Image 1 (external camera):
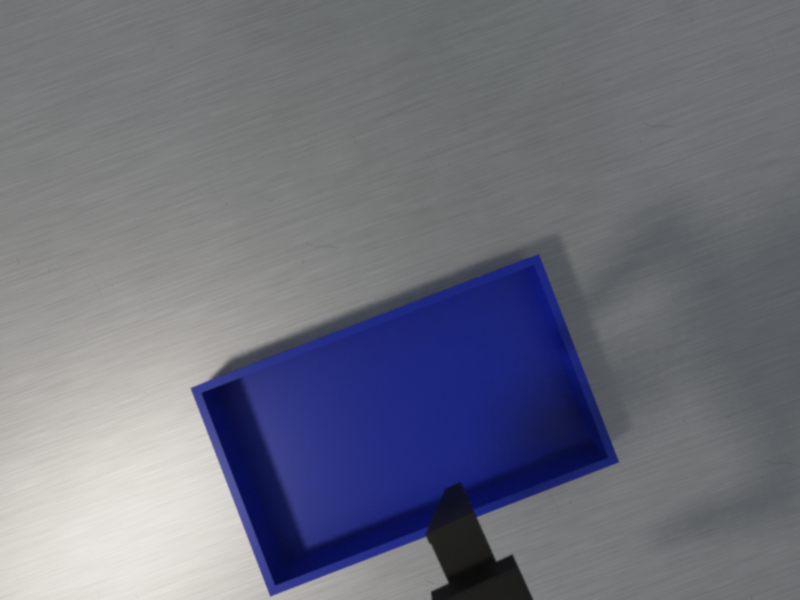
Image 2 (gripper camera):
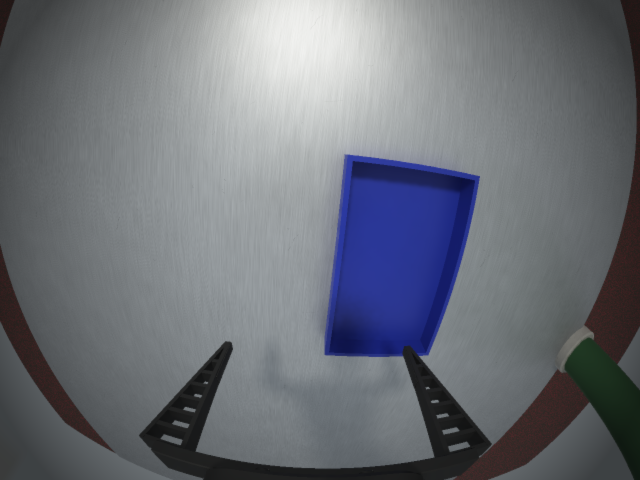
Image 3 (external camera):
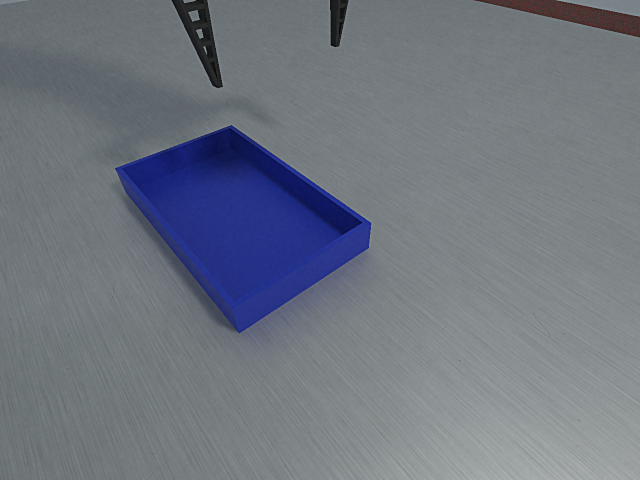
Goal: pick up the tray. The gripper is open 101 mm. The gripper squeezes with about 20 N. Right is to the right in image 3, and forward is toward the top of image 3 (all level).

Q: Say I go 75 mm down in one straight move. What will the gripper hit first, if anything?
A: Nothing
